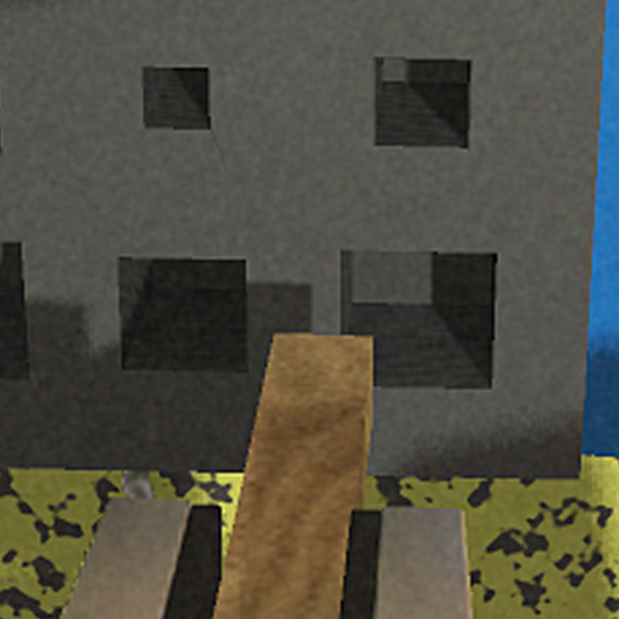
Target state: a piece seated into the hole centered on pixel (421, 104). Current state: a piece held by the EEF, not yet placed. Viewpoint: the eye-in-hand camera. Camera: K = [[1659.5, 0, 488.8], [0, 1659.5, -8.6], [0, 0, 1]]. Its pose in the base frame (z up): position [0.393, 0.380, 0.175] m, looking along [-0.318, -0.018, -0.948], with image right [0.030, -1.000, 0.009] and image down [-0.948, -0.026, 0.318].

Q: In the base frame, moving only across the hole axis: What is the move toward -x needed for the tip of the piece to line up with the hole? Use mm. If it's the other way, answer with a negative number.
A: -22.4
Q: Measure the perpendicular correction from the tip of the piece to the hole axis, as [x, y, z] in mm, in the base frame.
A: [22.4, -9.2, 0.0]
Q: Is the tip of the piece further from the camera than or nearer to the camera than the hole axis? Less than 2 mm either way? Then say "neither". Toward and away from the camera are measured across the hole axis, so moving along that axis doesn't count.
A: Further
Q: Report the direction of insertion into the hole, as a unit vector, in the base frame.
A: [0.00, 0.00, -1.00]
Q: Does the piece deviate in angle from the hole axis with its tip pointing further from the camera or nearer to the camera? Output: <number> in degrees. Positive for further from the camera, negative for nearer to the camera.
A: 0
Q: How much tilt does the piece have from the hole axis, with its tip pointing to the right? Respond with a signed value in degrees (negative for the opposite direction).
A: 0
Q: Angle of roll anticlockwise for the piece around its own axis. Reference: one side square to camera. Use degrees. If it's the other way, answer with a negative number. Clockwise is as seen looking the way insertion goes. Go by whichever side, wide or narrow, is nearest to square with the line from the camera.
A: 7
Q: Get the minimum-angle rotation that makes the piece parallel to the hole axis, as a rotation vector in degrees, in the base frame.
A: [0, 0, 0]
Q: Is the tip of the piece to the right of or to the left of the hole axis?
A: Left
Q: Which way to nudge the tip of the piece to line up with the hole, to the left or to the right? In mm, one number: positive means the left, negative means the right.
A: -6.8
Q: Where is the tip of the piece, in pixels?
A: [323, 378]
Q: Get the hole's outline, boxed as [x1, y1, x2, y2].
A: [373, 58, 470, 149]
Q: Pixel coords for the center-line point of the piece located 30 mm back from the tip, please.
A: [295, 562]
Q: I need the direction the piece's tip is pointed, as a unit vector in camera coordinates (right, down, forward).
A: [-0.01, -0.31, 0.95]
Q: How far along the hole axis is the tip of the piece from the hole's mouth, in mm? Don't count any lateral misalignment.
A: 20.9 mm
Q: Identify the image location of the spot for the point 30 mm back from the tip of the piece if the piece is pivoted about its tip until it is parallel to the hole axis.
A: [293, 563]
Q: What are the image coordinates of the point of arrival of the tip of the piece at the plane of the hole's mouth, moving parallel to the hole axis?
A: [338, 281]
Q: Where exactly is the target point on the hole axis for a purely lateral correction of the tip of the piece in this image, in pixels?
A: [415, 184]
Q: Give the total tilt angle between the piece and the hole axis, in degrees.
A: 0 degrees
